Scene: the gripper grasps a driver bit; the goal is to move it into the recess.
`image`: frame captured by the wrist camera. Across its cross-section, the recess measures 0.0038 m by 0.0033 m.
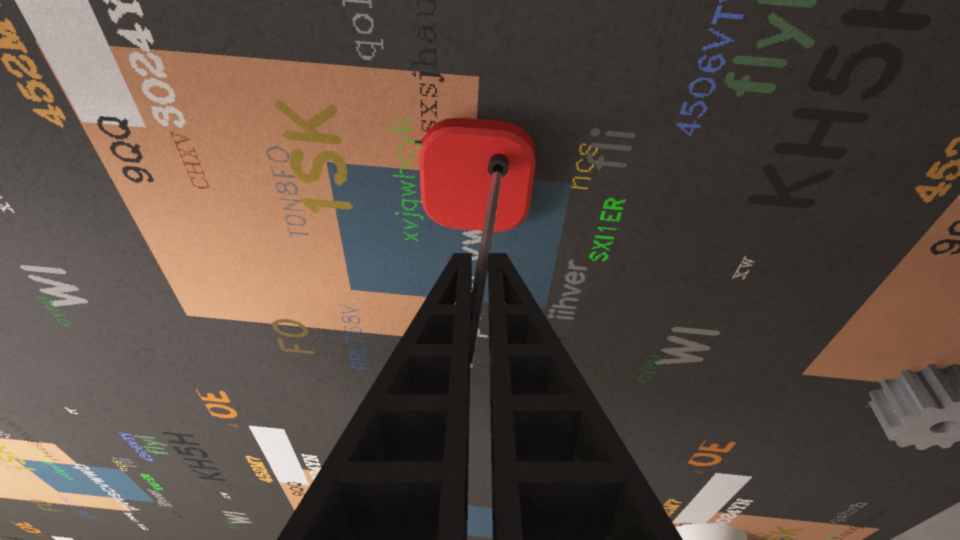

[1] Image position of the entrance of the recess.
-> (497, 169)
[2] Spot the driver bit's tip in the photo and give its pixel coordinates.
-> (497, 175)
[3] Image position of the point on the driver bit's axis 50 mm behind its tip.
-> (475, 306)
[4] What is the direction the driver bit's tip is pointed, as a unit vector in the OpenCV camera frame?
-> [0.13, -0.78, 0.61]
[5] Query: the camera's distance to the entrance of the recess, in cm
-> 16.1 cm
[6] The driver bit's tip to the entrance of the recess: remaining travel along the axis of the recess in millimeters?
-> 1.9 mm
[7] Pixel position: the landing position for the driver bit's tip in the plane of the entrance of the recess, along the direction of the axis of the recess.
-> (497, 171)
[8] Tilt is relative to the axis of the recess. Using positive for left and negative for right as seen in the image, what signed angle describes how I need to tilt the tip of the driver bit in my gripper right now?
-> 2°
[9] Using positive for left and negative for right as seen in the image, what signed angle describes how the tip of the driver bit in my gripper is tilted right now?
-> -2°
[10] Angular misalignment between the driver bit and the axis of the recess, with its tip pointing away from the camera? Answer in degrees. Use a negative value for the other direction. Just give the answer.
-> -8
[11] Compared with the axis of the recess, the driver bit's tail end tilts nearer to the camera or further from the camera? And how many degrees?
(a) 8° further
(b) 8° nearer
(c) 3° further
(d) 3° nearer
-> a
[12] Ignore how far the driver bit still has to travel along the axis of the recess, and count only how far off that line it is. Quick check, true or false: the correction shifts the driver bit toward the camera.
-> True
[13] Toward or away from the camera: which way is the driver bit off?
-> Away from the camera
